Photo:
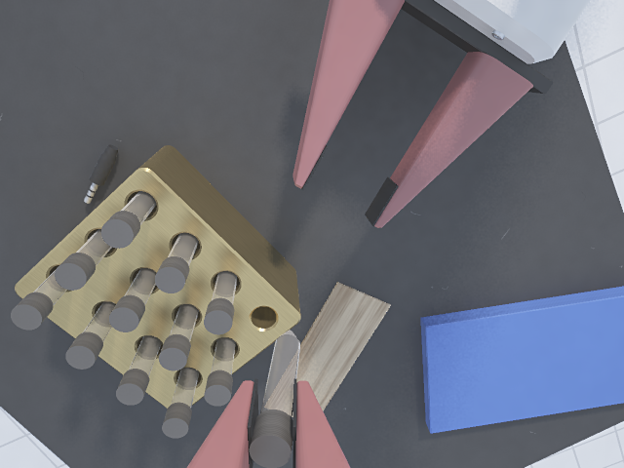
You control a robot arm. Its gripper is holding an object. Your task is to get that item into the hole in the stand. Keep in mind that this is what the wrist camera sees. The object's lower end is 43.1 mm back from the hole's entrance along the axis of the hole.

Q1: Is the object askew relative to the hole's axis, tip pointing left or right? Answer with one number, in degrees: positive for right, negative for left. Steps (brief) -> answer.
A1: Tip at [289, 332]
50 mm back along its center line: [275, 421]
If it were straight, that would be at [294, 425]
The difference has a component of 19.5 px left
At about 3.23 px/mm, that's 19.5 / 3.23 = 6.0 mm
Its tail end leans asin(6.0 / 50) = 7° that way, so its tip points right
Answer: 7
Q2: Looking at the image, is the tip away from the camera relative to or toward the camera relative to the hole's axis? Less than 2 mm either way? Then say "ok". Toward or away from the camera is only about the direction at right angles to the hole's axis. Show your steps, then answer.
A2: Tip at [289, 332], hole at [263, 318]
Gap along the axis ≈ 43.1 mm
Pushed straight in, it lands at [286, 283]
Its miss has a component of 35.1 px toward the camera
Scale that way ≈ 1.73 px/mm
Offset = 35.1 / 1.73 = 20.3 mm
Answer: toward
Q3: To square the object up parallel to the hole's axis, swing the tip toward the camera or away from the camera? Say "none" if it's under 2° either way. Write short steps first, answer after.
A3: If it were straight, the object would be seen about 34° from end-on
It's seen about 33° from end-on
Its tail end leans 34 - 33 = 1° toward the camera, so its tip points away from the camera
Answer: none
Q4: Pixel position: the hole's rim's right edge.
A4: [276, 318]
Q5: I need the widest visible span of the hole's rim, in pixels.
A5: 26
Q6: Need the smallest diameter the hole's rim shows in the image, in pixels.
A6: 22
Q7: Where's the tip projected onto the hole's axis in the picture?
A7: [261, 373]
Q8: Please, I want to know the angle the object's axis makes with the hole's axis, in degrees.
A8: 7
